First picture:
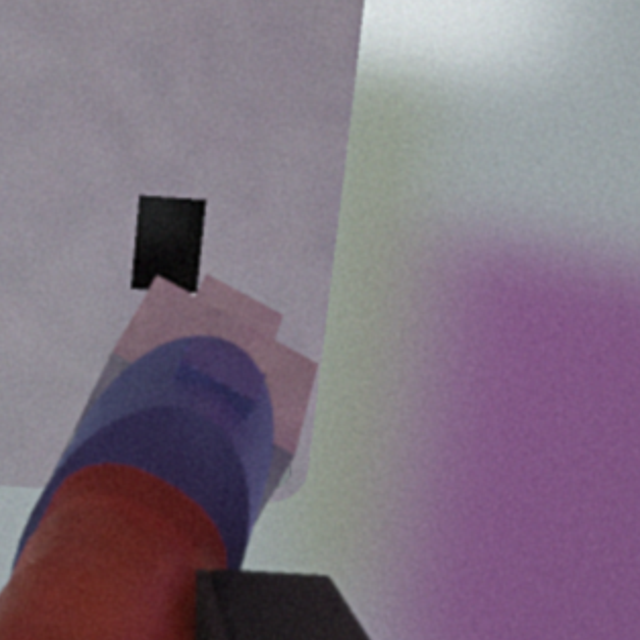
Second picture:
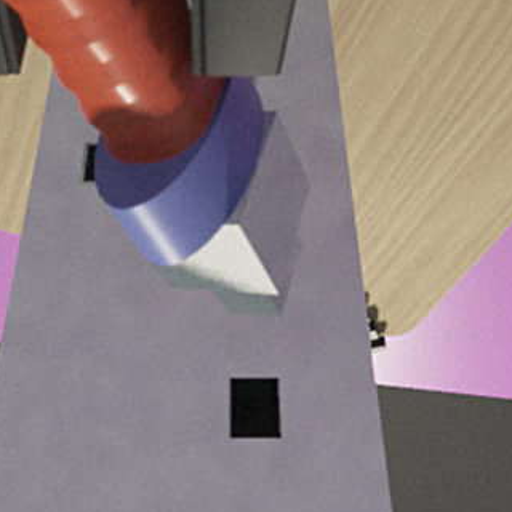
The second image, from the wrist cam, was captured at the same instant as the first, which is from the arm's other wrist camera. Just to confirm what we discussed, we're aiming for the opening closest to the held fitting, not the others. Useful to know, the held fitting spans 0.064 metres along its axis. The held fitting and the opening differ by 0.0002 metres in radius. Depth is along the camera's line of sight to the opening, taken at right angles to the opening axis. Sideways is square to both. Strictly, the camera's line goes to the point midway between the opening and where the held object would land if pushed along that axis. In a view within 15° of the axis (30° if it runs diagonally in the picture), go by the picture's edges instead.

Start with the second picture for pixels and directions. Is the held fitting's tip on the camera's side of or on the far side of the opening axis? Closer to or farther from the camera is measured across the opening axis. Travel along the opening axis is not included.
Far side
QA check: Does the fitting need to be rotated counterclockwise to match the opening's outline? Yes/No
Yes
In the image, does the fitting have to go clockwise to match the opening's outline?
No.
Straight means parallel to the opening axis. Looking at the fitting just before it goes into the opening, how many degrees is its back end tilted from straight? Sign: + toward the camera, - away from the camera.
+7.4°
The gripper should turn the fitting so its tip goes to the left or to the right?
So the tip goes to the left.
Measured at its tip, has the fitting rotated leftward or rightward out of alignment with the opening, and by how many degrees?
Rightward, 20.4°
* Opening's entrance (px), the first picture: [168, 244]
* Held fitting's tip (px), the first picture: [220, 339]
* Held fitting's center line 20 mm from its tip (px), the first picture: [175, 442]
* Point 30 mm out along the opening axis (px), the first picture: [206, 339]
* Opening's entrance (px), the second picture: [254, 407]
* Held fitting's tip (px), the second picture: [266, 280]
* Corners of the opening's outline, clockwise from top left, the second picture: [229, 377], [278, 377], [281, 438], [229, 438]
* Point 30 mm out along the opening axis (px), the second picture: [260, 295]
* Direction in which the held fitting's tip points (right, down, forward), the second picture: [0.35, 0.50, 0.79]
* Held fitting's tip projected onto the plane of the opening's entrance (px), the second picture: [259, 402]
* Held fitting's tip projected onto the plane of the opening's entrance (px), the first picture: [175, 237]
